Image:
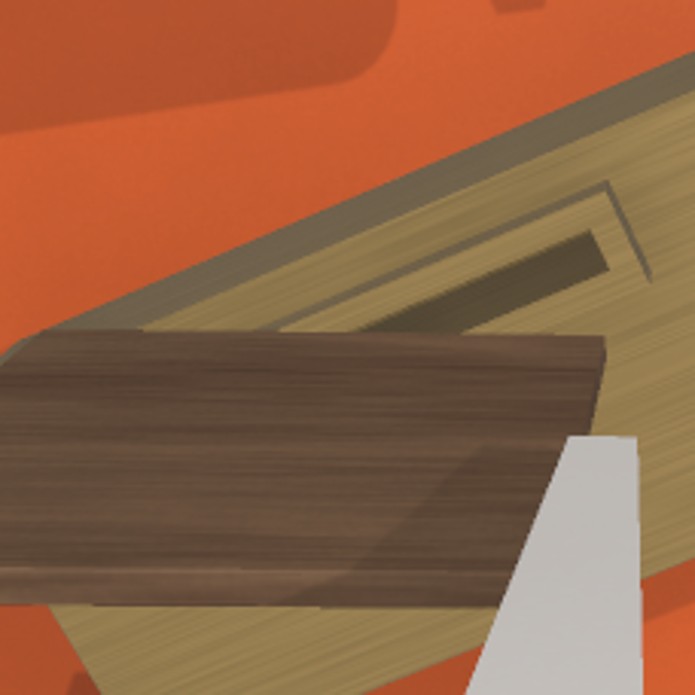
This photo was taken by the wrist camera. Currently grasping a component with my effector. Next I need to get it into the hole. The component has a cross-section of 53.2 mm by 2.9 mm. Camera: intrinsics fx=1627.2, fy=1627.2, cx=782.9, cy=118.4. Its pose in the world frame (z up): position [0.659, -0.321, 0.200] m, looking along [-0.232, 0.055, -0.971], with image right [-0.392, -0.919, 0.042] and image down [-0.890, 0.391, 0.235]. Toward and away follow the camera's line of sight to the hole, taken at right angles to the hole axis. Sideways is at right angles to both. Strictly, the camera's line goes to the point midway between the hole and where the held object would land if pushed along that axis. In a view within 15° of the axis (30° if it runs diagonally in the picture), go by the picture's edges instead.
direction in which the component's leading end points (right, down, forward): [-0.02, -0.23, 0.97]
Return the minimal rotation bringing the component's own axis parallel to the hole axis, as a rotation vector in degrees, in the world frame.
[1, -1, 0]
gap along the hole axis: 20.4 mm
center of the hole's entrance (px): [367, 347]
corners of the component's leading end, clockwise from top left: [45, 328], [605, 334], [606, 362], [47, 356]
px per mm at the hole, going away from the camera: 8.6
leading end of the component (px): [327, 345]
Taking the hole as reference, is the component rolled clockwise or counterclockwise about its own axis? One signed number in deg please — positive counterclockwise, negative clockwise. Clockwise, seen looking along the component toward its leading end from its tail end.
-24.3
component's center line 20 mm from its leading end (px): [267, 433]
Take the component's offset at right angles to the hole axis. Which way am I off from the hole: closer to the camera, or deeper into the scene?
Closer to the camera.
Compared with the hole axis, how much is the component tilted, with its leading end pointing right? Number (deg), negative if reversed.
1.1
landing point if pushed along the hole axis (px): [370, 275]
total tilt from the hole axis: 1.2°
